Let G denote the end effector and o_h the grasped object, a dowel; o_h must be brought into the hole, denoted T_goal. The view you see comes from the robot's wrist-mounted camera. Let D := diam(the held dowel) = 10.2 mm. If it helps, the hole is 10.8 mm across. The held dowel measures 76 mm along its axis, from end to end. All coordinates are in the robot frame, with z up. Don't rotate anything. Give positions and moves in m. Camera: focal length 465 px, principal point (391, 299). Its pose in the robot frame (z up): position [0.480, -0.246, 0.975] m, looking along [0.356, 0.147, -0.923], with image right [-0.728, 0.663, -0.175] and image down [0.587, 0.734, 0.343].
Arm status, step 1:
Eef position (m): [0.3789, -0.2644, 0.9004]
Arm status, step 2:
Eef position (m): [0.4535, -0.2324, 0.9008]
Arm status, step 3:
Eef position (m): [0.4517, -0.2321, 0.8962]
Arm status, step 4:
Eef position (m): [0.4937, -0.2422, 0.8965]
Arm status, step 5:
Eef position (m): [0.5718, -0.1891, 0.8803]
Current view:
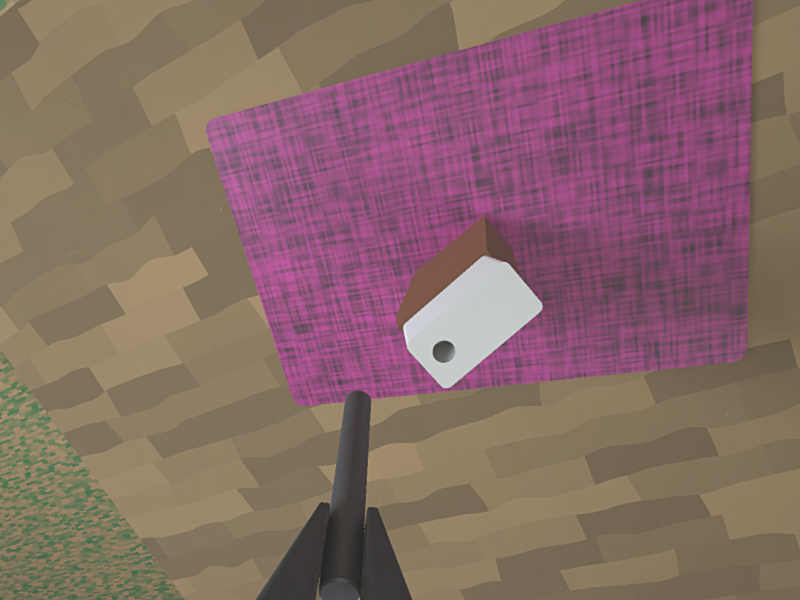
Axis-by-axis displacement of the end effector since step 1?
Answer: [0.1929, 0.0753, -0.0201]
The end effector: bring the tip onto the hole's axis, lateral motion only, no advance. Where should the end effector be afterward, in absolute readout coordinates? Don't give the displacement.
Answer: [0.5388, -0.1706, 0.8712]
